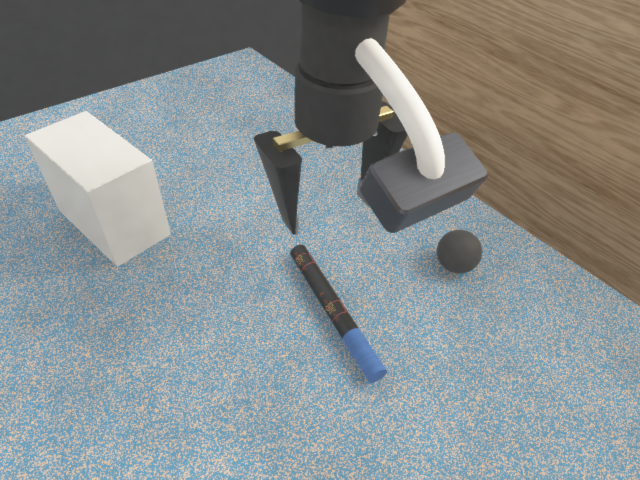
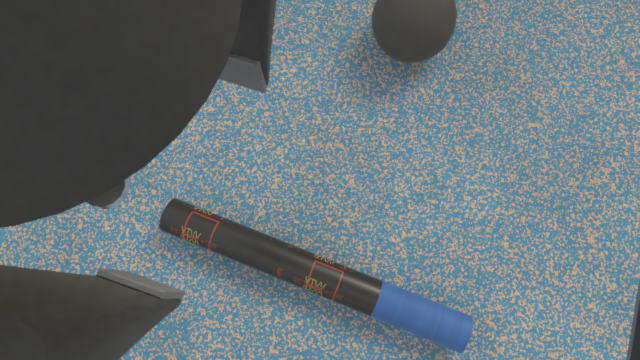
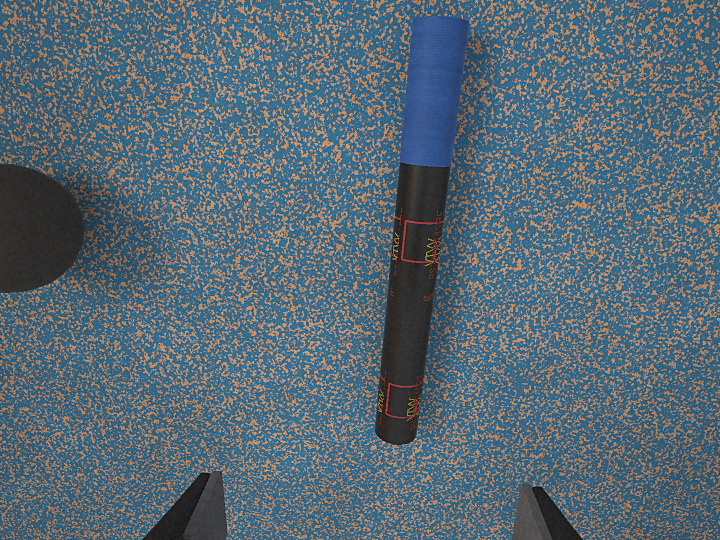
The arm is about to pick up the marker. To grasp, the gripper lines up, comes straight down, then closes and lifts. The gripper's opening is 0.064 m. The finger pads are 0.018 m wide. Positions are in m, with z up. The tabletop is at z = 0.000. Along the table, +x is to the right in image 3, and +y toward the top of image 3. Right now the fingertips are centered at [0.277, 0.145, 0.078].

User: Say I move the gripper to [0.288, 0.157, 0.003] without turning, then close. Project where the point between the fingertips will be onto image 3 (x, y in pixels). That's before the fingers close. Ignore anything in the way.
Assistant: [404, 320]

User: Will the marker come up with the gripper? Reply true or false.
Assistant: true
